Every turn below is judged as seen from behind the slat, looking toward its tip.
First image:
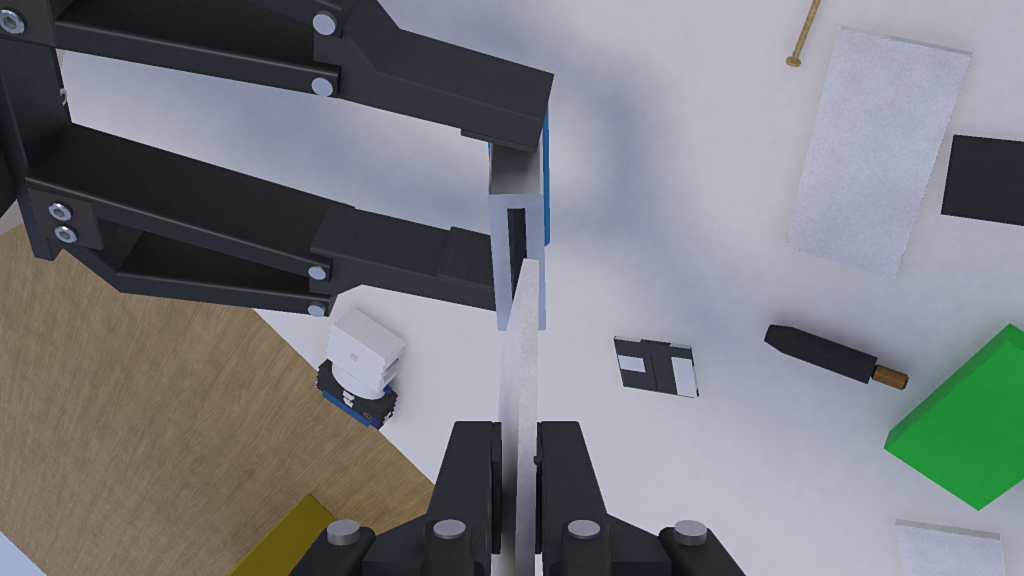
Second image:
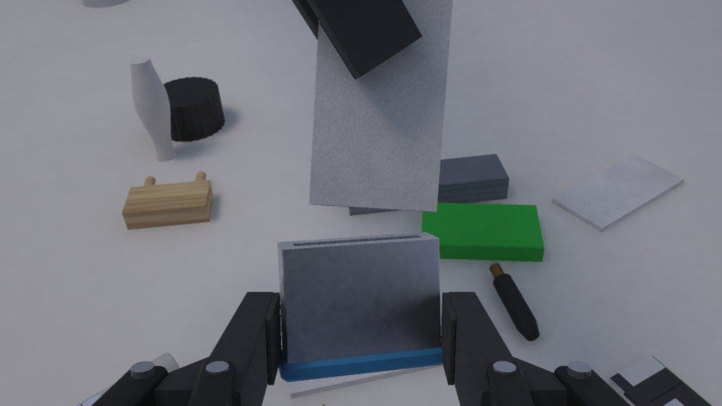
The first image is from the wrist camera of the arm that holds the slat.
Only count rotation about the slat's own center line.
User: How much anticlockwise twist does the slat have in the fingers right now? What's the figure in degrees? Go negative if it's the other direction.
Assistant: -9
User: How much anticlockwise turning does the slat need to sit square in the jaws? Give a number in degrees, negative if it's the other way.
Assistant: 9
